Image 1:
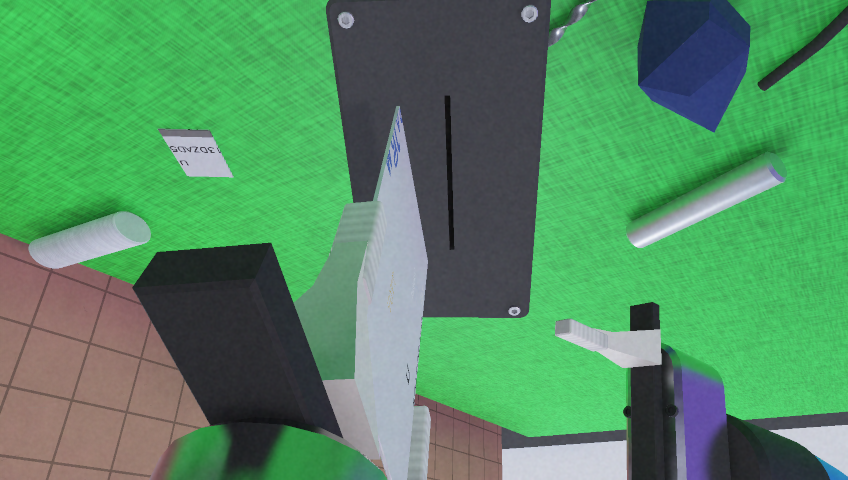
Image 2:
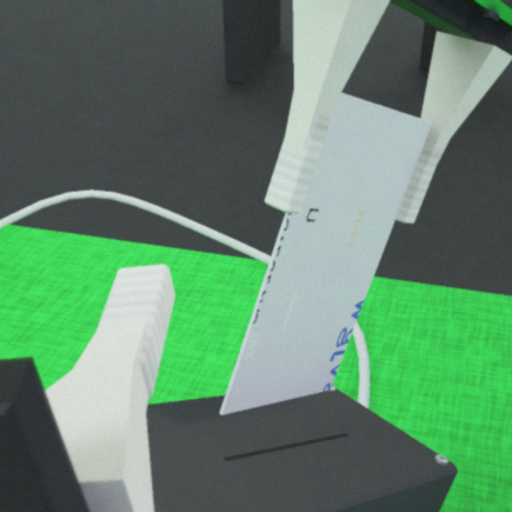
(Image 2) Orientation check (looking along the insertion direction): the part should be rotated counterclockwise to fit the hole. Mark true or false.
False
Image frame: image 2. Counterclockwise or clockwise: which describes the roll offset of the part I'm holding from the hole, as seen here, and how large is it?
Counterclockwise, 5°.
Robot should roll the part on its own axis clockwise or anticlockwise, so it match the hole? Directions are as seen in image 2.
clockwise
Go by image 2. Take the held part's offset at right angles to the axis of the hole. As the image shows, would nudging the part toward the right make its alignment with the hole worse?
No
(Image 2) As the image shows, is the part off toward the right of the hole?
No
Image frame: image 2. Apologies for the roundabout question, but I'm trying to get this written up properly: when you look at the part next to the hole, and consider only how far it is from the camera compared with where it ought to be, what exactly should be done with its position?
Move it closer to the camera
